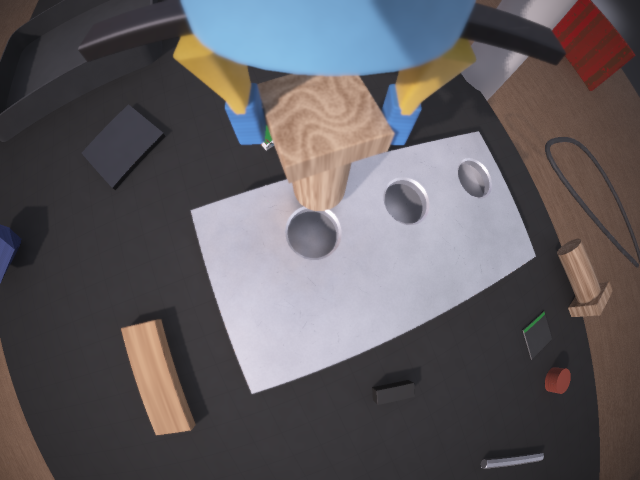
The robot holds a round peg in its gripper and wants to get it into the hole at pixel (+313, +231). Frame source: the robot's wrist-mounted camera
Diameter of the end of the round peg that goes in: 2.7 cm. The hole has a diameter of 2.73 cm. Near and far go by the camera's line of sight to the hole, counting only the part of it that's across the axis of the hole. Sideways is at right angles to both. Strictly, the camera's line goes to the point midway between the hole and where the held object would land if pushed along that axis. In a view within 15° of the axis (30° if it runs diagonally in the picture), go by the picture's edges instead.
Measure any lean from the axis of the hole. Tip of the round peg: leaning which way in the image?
Right
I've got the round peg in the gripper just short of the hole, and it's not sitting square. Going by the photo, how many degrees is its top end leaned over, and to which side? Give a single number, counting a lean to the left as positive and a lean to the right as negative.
7.3°
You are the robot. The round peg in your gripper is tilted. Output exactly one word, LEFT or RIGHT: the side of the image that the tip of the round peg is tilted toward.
RIGHT
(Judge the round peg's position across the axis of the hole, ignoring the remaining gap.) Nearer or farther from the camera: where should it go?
nearer
